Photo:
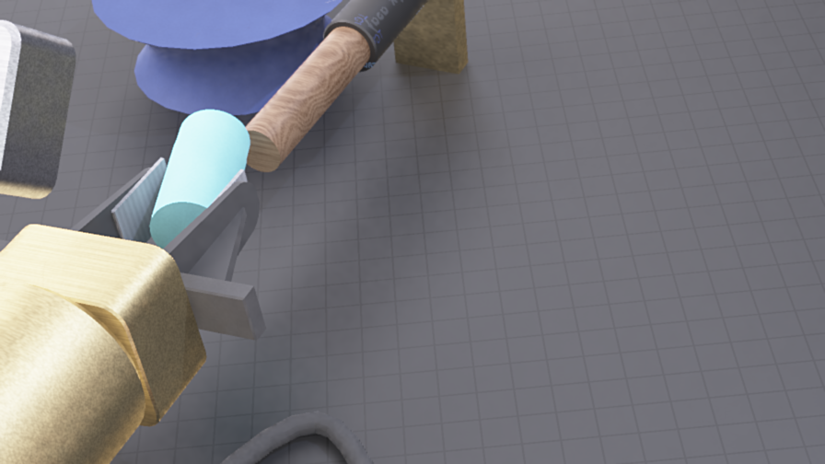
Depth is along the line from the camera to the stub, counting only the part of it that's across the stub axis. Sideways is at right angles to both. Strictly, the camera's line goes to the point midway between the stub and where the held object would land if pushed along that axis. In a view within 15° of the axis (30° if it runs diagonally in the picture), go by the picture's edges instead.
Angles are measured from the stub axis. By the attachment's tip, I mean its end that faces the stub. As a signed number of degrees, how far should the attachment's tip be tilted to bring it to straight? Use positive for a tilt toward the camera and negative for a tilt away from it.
+13.3°
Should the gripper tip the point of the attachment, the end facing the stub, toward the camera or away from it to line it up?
Toward the camera
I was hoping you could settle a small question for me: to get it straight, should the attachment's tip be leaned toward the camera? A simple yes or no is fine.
Yes
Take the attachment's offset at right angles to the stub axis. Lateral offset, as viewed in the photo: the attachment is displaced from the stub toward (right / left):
Left
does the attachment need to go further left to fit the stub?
no
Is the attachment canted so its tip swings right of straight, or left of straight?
Left
